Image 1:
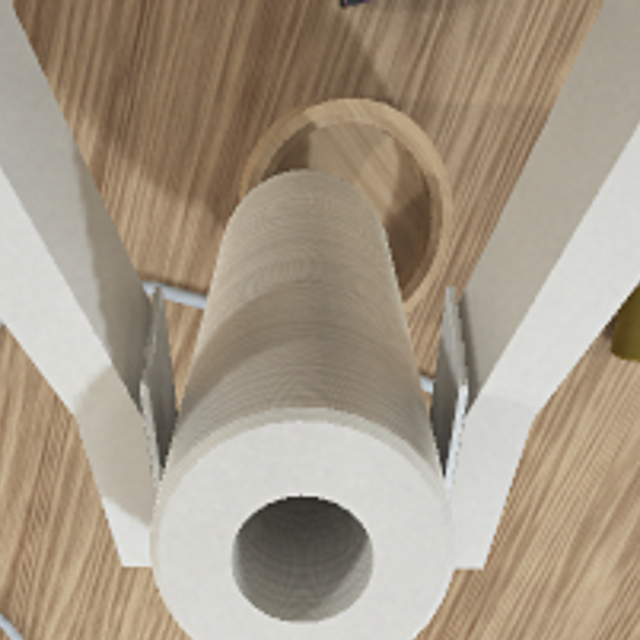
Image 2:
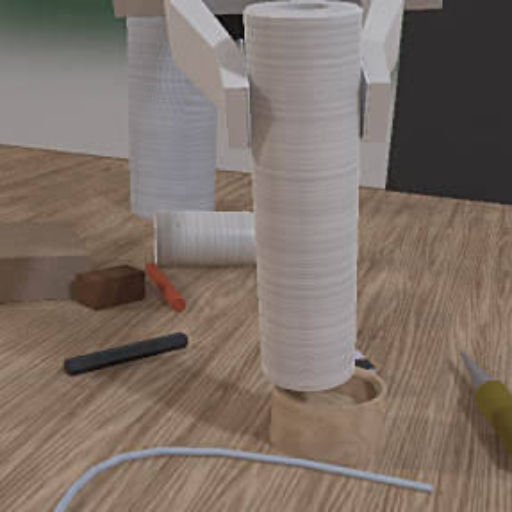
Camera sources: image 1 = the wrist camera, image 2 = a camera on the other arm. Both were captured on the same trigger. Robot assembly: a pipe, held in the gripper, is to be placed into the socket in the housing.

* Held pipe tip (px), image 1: (304, 266)
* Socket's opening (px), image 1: (348, 225)
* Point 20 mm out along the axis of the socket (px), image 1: (360, 237)
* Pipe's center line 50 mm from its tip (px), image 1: (304, 341)
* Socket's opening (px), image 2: (330, 383)
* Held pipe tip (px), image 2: (308, 367)
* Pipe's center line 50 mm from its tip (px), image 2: (306, 250)
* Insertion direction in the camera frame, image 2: [-0.07, 0.89, 0.45]
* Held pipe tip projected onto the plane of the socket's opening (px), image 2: (306, 389)
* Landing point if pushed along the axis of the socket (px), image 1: (300, 259)
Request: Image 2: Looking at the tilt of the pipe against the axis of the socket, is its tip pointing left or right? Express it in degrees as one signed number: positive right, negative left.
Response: +4.4
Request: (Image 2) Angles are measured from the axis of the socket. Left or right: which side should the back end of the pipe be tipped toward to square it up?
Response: Right
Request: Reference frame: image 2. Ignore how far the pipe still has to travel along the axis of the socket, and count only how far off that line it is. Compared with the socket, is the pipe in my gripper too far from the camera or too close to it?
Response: It's too close to the camera.
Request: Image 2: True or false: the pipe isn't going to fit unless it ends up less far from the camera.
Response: False
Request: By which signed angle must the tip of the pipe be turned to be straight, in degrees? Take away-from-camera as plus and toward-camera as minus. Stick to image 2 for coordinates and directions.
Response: -7.0°
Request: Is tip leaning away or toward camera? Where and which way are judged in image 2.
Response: away
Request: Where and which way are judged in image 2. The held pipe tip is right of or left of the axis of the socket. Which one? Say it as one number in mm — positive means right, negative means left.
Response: -10
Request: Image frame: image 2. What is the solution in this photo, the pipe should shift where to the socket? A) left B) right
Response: B
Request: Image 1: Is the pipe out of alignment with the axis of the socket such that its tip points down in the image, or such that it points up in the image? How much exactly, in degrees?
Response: Up, 6.1°
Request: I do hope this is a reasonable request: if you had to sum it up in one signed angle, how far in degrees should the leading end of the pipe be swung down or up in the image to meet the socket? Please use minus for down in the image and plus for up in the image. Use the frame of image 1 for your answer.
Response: -6.1°
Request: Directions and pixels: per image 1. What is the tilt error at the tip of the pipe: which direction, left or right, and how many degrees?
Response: Right, 5.5°
